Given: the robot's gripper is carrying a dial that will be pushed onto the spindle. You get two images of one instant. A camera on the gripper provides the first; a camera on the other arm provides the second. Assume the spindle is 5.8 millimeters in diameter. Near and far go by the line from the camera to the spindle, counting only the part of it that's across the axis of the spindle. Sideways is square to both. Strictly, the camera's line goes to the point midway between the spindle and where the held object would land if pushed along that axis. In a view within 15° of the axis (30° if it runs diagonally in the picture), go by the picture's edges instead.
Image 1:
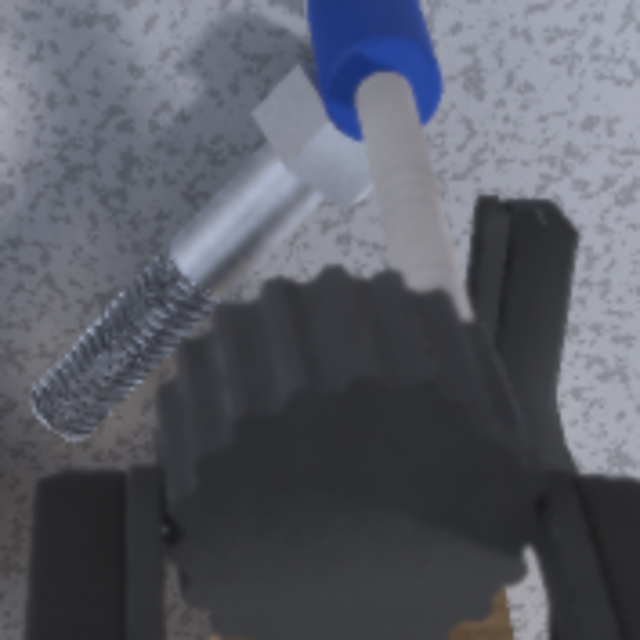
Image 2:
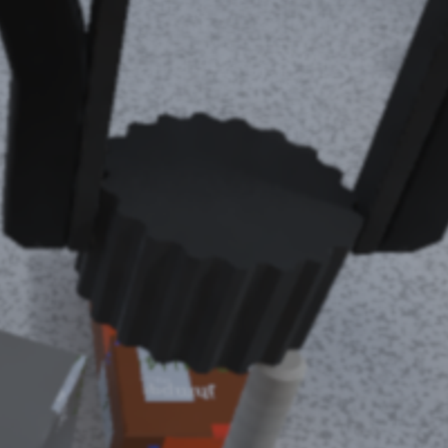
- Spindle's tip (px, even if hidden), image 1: (457, 403)
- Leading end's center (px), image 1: (328, 415)
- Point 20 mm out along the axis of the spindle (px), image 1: (497, 572)
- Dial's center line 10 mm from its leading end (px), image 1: (350, 500)
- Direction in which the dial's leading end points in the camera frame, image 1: [-0.07, -0.59, 0.80]
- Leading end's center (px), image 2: (193, 289)
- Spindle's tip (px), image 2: (282, 357)
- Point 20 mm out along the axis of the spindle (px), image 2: (340, 209)
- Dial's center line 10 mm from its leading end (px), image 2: (219, 213)
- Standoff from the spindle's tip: 6.7 mm
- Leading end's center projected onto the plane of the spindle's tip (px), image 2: (181, 334)
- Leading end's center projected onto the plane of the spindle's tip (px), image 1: (321, 363)
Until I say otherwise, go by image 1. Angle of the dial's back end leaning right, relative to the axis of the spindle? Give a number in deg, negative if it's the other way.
4
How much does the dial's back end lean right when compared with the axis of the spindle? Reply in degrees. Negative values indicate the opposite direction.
4
